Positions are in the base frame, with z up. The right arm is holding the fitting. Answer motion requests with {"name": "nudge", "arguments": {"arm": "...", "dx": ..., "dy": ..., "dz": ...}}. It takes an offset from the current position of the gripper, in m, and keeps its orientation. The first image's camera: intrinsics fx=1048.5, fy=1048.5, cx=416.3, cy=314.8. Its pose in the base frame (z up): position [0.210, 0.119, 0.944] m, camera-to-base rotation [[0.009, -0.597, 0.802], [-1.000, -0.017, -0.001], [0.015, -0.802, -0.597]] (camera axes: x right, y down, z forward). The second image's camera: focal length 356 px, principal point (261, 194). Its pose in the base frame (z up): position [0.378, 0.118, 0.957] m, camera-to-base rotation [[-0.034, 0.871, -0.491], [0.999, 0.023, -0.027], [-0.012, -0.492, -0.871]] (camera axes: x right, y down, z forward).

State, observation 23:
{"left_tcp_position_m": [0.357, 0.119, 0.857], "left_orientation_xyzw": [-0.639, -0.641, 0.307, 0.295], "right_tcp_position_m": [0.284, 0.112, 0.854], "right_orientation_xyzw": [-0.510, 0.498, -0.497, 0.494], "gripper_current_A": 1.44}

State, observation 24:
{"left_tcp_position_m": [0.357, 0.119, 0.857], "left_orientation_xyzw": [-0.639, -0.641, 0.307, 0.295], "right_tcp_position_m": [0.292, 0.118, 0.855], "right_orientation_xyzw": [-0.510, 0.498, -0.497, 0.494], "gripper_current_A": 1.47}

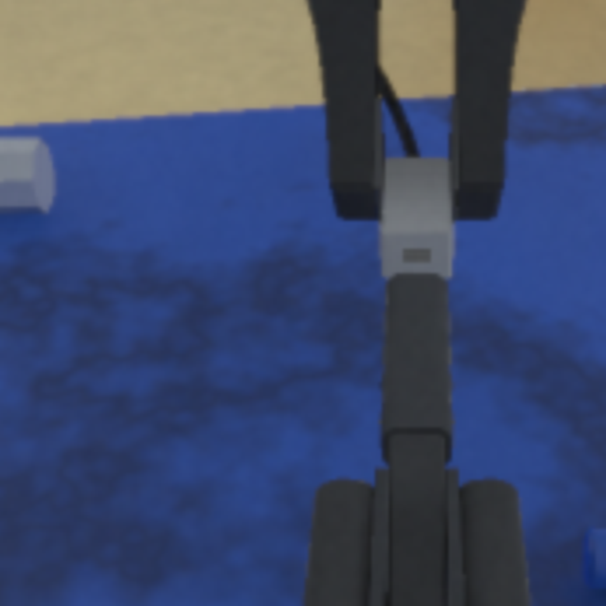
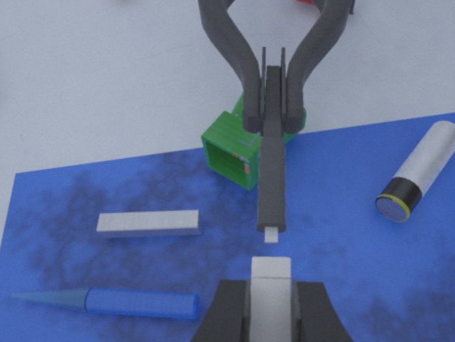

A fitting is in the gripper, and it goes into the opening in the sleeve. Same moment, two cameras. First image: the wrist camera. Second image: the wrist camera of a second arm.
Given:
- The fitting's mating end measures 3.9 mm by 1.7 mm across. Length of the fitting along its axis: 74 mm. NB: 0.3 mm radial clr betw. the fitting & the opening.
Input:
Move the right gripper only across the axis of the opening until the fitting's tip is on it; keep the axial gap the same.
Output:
{"name": "nudge", "arguments": {"arm": "right", "dx": 0.000, "dy": 0.000, "dz": 0.000}}
